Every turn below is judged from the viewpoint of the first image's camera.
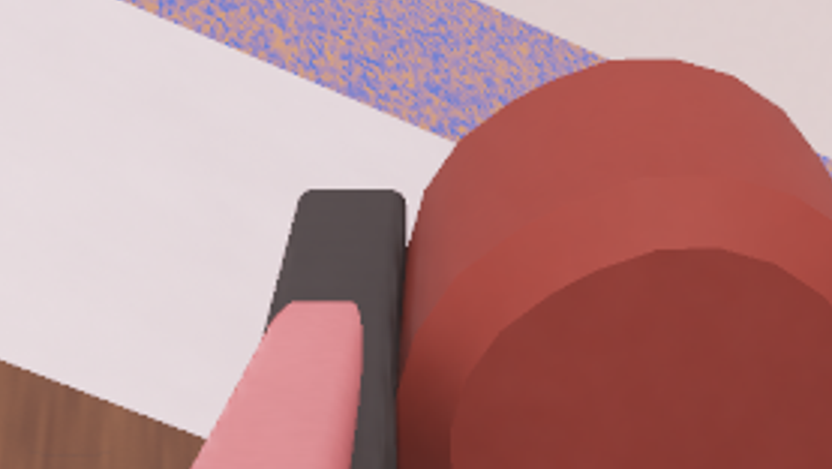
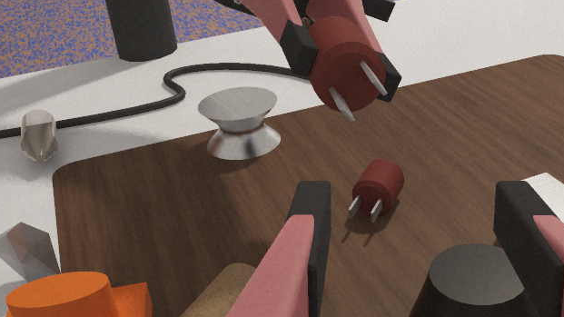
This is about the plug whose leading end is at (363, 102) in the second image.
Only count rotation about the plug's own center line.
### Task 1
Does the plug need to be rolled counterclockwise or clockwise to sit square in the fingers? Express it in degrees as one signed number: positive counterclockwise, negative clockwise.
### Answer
-28.8
